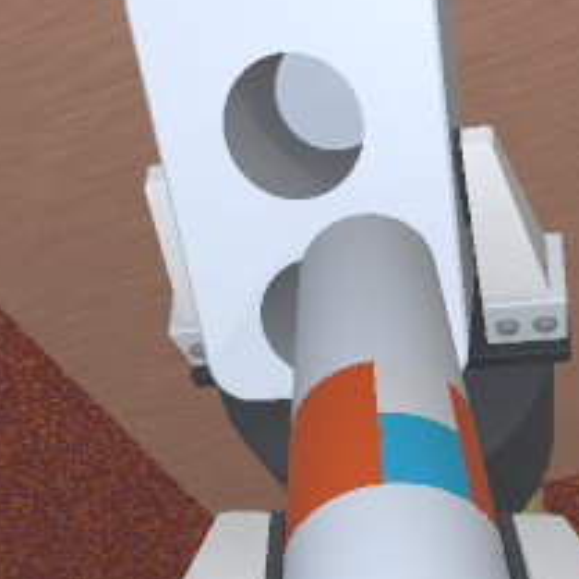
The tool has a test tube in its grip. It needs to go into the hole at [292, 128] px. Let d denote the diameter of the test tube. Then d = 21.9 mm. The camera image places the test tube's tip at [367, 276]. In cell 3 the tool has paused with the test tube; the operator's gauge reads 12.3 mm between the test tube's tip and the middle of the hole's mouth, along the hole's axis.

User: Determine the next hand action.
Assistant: Tilt the test tube's back end 10° left and 6° up in the image, pivoting on its tip. Move the test tube 14 mm left and 20 mm up in the image. Then push it straight in.
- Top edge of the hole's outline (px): [290, 52]
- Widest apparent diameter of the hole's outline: 150 px
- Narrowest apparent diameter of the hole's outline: 139 px
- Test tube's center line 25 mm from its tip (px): [374, 356]
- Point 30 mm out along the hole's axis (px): [248, 171]
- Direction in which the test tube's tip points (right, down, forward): [-0.03, -0.55, 0.83]
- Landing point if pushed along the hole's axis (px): [377, 252]
